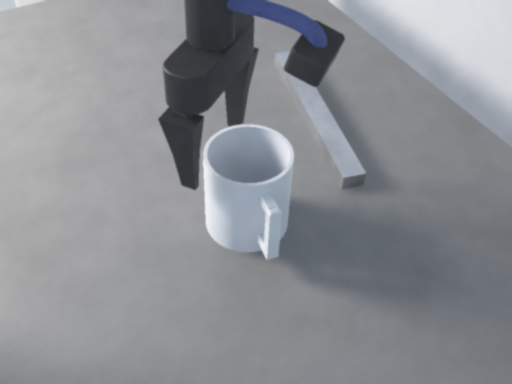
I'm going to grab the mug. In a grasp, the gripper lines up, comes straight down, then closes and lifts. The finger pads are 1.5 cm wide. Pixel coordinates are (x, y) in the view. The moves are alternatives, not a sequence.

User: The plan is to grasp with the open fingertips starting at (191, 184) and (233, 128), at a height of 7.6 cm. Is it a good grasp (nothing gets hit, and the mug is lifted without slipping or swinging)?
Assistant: No.

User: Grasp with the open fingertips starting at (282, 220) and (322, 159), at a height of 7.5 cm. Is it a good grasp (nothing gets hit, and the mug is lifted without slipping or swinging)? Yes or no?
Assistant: No

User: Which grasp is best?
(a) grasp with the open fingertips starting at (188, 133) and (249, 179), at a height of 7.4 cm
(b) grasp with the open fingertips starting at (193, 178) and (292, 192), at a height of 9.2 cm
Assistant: (a)
